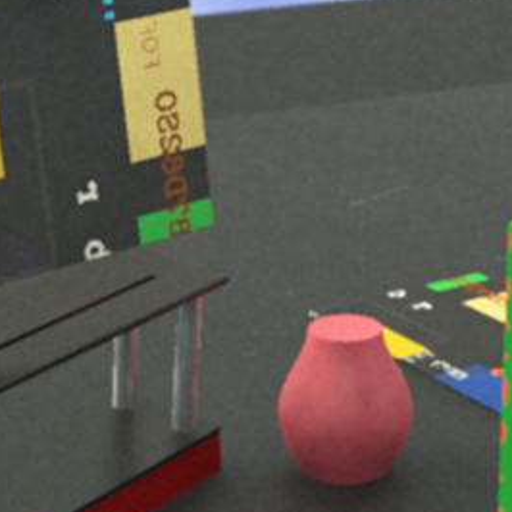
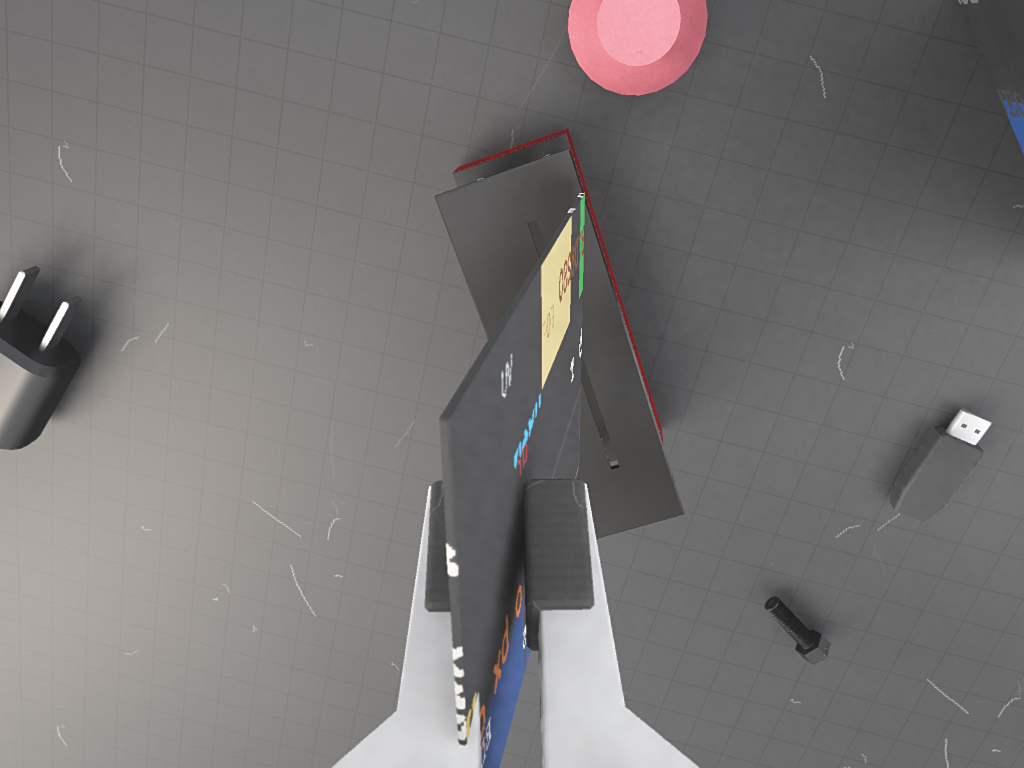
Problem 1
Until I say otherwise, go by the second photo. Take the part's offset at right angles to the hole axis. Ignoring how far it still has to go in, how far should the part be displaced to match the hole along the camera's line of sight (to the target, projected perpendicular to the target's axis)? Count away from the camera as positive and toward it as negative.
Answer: +6.1 mm
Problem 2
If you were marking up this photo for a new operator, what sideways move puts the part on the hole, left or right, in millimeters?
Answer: Left, 1.0 mm
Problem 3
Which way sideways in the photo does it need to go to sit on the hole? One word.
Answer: left
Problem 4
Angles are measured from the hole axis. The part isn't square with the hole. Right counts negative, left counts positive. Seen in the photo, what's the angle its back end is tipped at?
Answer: 10.2°
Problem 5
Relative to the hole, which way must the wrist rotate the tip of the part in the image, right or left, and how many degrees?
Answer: Left, 10.2 degrees
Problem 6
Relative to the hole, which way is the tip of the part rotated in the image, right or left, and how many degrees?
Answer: Right, 10.2 degrees
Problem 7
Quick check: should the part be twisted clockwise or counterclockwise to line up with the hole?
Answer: counterclockwise
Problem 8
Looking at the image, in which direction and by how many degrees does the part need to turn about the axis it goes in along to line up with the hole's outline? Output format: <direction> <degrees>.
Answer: counterclockwise 18.8
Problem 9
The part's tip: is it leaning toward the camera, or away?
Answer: toward
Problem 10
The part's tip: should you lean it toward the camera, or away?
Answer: away
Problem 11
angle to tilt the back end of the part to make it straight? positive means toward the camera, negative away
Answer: +2.5°
